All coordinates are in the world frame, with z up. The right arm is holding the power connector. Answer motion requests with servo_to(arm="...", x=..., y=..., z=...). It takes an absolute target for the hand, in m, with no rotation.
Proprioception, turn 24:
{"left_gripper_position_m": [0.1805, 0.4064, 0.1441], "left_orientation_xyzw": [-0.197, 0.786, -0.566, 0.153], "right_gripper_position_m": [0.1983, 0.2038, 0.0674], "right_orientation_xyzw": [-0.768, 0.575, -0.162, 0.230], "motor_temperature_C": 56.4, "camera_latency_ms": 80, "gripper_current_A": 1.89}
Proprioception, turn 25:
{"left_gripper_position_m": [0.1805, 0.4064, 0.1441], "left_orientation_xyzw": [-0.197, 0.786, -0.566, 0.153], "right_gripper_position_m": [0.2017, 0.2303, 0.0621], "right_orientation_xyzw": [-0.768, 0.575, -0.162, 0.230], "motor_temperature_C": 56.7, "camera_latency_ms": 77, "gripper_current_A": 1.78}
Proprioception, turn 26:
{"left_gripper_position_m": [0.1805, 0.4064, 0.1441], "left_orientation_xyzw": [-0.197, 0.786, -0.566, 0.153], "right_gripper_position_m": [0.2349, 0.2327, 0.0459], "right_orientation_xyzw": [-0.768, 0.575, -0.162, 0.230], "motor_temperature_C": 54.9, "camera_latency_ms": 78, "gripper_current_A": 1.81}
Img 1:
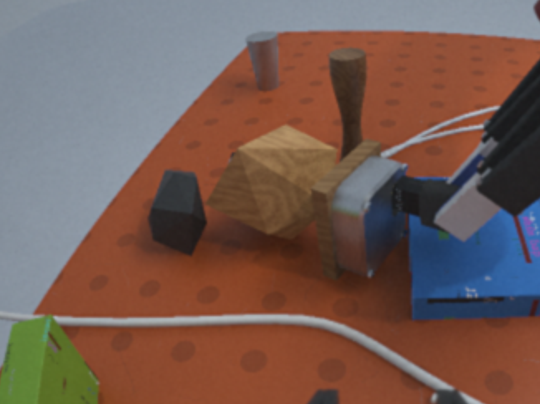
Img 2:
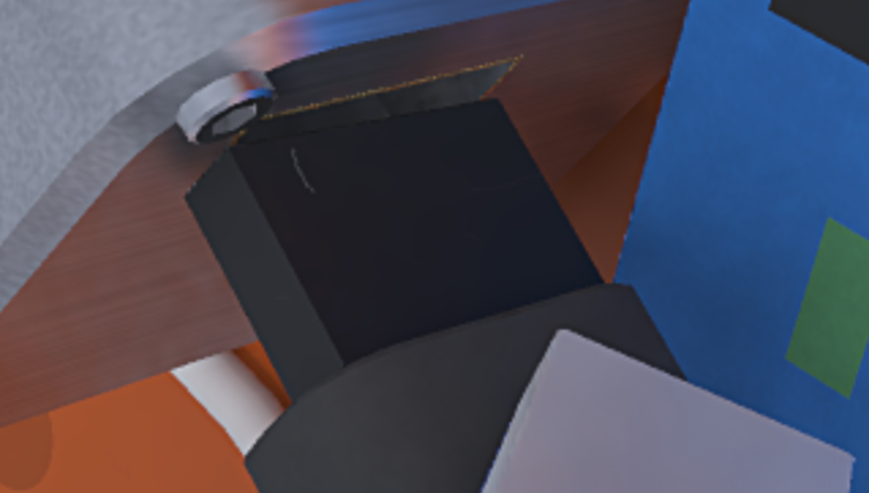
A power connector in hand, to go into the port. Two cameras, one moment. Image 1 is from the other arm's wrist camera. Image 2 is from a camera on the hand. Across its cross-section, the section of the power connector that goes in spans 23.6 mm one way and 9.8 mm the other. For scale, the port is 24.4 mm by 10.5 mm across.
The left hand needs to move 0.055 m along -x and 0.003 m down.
servo_to(arm="left", x=0.1255, y=0.4064, z=0.1411)
